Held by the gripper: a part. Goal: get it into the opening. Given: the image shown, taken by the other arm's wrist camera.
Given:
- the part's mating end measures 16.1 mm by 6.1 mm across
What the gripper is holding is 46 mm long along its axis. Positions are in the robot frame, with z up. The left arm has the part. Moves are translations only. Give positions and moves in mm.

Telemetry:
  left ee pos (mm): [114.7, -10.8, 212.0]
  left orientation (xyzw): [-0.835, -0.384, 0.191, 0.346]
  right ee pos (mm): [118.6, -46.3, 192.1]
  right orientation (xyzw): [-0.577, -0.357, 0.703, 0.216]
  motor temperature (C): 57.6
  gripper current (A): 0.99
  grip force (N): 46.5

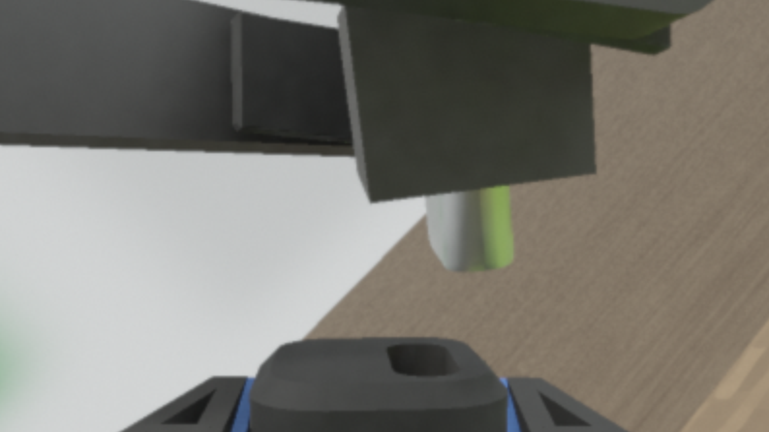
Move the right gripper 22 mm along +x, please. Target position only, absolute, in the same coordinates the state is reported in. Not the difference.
[140.6, -46.3, 192.1]
